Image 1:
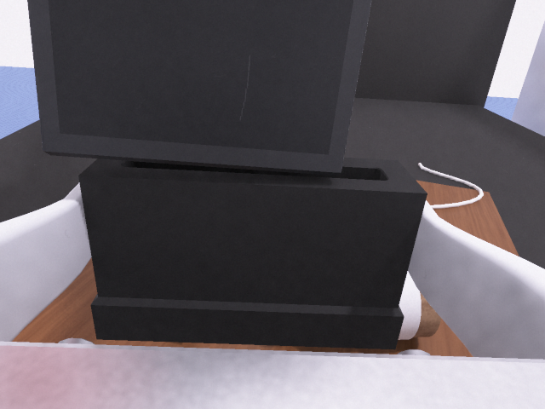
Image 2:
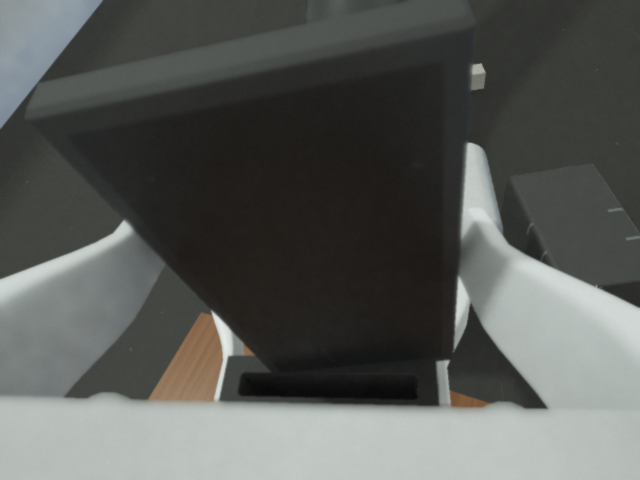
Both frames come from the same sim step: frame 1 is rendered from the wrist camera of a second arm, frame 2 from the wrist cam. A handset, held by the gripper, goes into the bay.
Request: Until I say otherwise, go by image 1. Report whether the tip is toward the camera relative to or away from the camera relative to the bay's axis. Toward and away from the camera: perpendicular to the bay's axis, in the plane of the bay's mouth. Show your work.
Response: Image 1: tip at x=200, y=162, bay at x=257, y=167
Image 2: tip at x=360, y=358, bay at x=325, y=385
Let g be the gap along the axis, d the offset away from image 1's camera, and s the offset to the right in image 1
s ≈ -13.3 mm
In image 1 it looks 0.4 mm out along the axis: 0.94 g + 0.35 d + 0.03 s = 0.4
In image 2 it looks 3.3 mm out along the axis: 0.38 g - 0.86 d + 0.34 s = 3.3
Solving: g = 3.6 mm, d = -7.5 mm
Final answer: toward
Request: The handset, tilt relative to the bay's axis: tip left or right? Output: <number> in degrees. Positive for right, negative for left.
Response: -3
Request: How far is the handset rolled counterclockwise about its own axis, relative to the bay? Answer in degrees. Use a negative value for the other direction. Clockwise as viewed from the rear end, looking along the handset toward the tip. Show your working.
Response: Across its tip, its midline runs from x=54, y=151 to x=333, y=172
Matched to the bay, that would run from x=59, y=148 to x=335, y=175
So it's rolled about 5° counterclockwise
Final answer: 5
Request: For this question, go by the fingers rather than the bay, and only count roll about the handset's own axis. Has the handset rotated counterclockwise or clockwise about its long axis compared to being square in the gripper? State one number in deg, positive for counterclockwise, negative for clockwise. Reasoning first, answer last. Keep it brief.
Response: Across its tip, its midline runs from x=54, y=151 to x=333, y=172
Square in the fingers, that would run from x=56, y=150 to x=334, y=173
So it's rolled about 2° counterclockwise
Final answer: 2
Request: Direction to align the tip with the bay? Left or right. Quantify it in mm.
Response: 13.3 mm right
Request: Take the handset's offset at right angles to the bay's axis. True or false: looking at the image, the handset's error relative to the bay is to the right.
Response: False
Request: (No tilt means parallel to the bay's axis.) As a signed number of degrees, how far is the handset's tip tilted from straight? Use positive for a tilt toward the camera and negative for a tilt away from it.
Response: +5°
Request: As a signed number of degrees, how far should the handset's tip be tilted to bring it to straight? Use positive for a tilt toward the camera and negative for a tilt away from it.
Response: -5°
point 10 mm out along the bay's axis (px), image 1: x=259, y=127
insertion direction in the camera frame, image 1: [-0.06, 0.90, 0.44]
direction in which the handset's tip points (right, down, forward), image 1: [-0.11, 0.93, 0.36]
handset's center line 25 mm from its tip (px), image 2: x=349, y=332
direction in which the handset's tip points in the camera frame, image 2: [0.21, 0.54, 0.81]
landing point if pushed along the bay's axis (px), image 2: x=361, y=362
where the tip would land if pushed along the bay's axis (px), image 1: x=200, y=177
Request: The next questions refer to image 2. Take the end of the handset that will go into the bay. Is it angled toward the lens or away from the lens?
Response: Away from the lens
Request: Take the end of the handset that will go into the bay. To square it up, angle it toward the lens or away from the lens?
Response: Toward the lens
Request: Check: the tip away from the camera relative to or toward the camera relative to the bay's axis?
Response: away
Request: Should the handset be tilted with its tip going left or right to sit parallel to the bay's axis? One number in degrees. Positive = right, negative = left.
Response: -4
